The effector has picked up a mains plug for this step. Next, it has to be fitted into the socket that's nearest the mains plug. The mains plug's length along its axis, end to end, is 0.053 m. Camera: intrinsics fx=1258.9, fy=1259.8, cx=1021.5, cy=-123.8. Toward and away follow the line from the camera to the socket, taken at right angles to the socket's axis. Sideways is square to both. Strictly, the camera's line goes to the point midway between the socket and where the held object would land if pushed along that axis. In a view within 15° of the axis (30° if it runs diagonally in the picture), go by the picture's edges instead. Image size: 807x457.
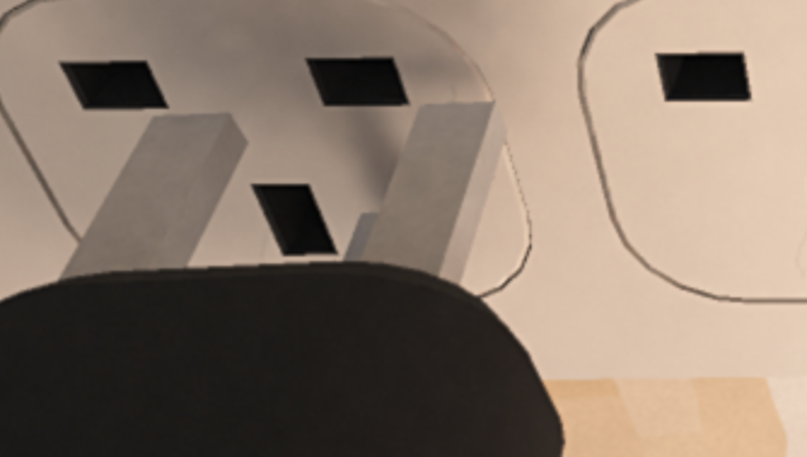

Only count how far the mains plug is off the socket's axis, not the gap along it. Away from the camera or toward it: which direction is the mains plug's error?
Toward the camera.

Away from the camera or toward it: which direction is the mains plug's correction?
Away from the camera.

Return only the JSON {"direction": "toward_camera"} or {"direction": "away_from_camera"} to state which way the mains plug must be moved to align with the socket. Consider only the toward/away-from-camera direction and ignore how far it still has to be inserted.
{"direction": "away_from_camera"}

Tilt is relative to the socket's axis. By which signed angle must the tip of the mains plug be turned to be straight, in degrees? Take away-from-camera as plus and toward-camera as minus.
+6°

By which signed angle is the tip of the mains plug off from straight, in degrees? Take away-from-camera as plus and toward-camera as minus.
-6°

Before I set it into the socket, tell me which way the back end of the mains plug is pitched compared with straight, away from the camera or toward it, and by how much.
Away from the camera by 6°

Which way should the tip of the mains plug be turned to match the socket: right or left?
Right

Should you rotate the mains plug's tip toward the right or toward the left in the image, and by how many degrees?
Toward the right, 9°

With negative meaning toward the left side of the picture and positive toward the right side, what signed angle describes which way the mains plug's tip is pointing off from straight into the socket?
-9°

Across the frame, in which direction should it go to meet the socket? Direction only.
left

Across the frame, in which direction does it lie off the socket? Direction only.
right

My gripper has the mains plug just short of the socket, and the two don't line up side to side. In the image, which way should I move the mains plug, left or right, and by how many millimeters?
Left, 8.5 mm
